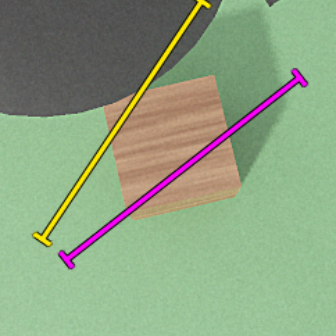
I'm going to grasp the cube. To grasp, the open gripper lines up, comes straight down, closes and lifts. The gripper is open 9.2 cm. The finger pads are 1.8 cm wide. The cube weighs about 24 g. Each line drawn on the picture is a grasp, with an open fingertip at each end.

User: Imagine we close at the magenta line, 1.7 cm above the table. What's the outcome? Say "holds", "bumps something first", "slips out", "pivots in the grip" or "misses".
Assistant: holds
